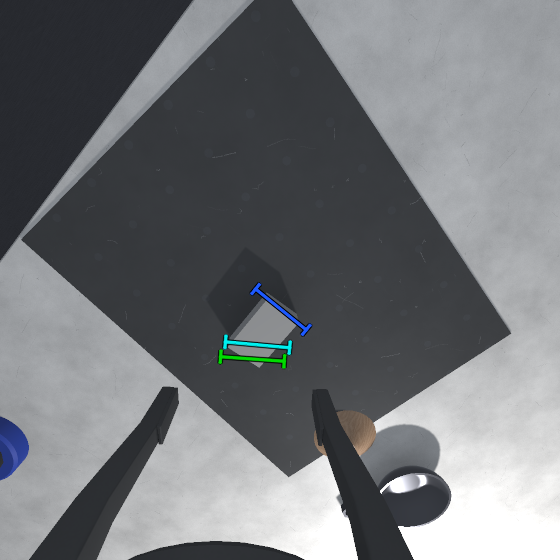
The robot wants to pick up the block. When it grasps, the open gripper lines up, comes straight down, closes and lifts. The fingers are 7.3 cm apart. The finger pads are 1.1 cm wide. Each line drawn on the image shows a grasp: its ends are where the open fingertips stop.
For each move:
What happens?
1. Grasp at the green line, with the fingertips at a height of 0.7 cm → It slips out as the fingers close.
